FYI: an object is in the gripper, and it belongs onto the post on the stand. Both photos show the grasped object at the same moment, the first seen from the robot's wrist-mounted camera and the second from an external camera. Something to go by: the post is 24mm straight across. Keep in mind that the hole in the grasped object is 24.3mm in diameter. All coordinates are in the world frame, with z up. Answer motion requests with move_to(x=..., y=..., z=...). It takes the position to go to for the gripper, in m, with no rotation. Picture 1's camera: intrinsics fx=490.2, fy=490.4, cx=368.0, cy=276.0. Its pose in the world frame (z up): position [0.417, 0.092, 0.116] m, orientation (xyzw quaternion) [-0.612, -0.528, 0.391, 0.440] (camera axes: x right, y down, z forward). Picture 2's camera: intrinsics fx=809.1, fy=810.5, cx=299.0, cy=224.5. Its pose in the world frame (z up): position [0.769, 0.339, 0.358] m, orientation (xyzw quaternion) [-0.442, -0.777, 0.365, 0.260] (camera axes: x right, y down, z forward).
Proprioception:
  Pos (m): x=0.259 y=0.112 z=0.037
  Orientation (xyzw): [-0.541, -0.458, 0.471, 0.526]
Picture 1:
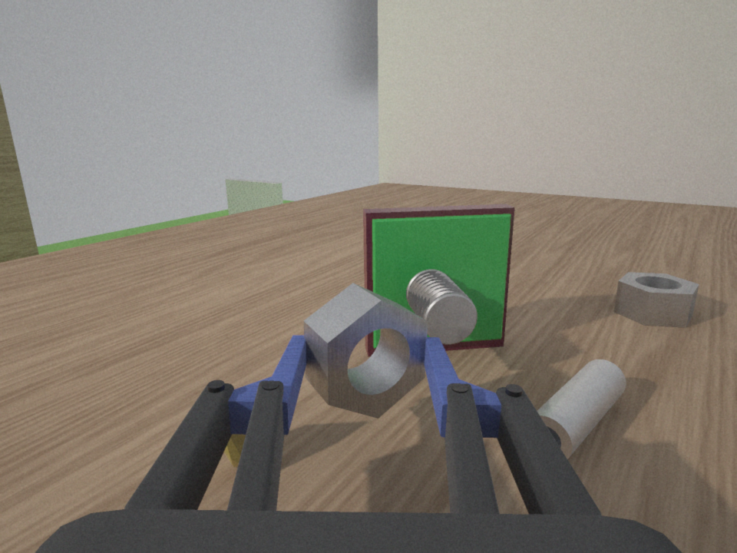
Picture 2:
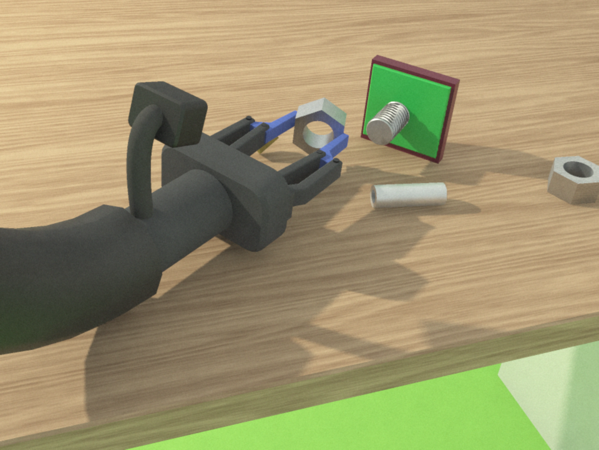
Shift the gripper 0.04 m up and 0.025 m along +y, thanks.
move_to(x=0.259, y=0.137, z=0.077)
